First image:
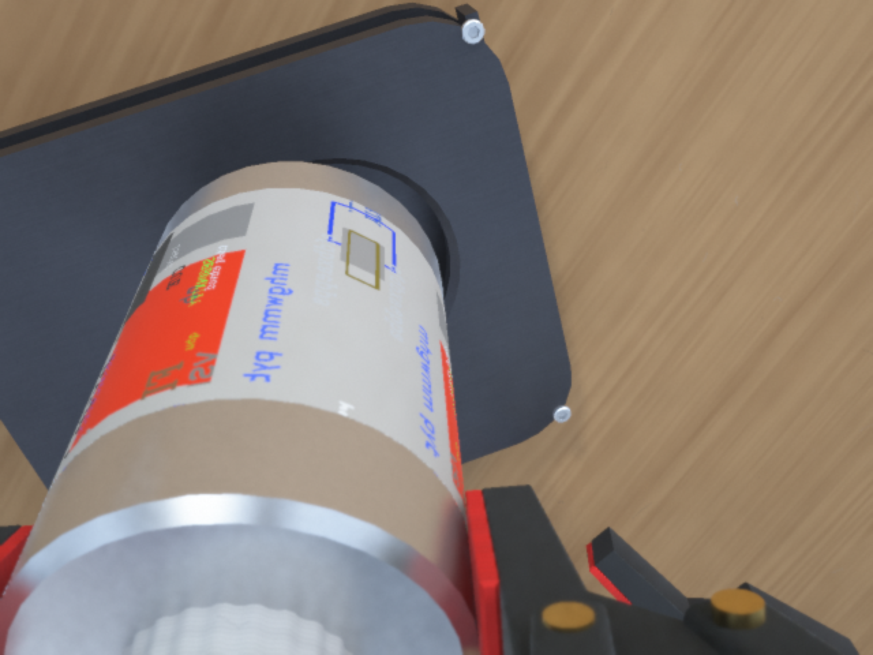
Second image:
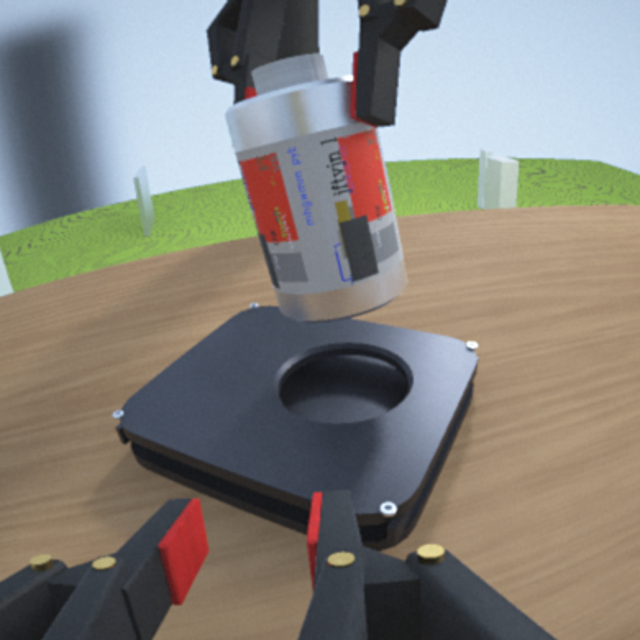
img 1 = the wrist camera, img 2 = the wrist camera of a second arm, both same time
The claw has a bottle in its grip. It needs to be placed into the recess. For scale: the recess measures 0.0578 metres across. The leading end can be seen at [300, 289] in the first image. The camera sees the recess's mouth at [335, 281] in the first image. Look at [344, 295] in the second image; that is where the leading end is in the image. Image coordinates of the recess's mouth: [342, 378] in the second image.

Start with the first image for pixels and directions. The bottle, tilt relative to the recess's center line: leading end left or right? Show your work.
Leading end at [300, 289]
50 mm back along its center line: [274, 457]
If it were straight, that would be at [330, 438]
The difference has a component of 59.2 px left
At about 6.61 px/mm, that's 59.2 / 6.61 = 9.0 mm
Its tail end leans asin(9.0 / 50) = 10° that way, so its leading end points right
=> right
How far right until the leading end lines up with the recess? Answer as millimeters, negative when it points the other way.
7.9
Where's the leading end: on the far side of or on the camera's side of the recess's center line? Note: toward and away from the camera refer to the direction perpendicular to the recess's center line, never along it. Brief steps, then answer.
The first image: leading end at [300, 289], recess at [335, 281]
The second image: leading end at [344, 295], recess at [342, 378]
Let g be the gap along the axis, d the offset away from the first image's camera, and s the offset to the right in the first image
s ≈ -7.9 mm
In the first image it looks -0.3 mm out along the axis: 0.46 g + 0.88 d + 0.03 s = -0.3
In the second image it looks 35.8 mm out along the axis: 0.83 g - 0.46 d - 0.32 s = 35.8
Solving: g = 31.1 mm, d = -16.3 mm
=> camera's side
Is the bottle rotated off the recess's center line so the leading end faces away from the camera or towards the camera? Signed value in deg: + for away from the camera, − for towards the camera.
-2
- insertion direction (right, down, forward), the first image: [-0.23, -0.48, 0.85]
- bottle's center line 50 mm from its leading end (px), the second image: [317, 184]
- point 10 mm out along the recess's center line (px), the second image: [341, 358]
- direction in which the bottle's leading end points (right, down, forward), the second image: [0.21, 0.83, 0.52]
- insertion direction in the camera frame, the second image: [0.04, 0.81, 0.59]
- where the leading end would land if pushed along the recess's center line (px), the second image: [347, 356]
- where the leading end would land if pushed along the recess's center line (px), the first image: [287, 227]
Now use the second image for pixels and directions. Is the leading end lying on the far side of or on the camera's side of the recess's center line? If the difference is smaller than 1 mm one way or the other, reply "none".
far side
